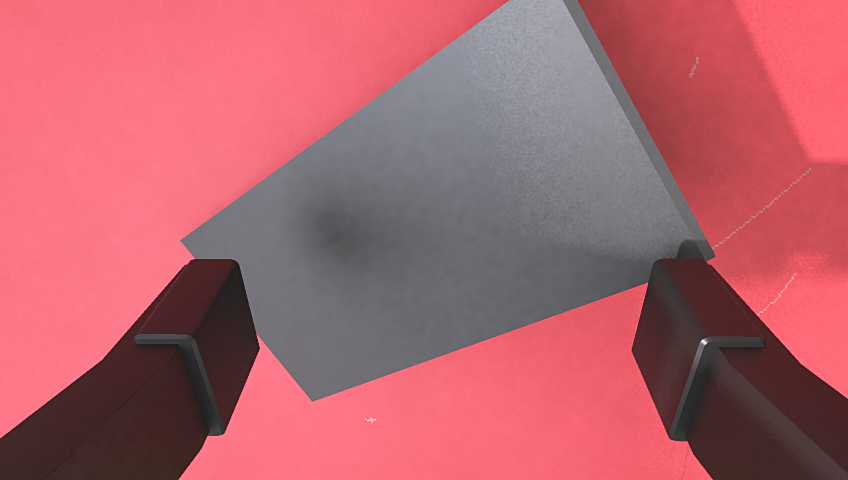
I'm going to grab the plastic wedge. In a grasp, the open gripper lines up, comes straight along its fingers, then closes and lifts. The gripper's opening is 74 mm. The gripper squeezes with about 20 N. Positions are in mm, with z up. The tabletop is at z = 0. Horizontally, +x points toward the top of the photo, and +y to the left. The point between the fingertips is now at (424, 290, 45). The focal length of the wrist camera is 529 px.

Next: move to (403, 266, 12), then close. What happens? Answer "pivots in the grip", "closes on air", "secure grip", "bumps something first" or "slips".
bumps something first
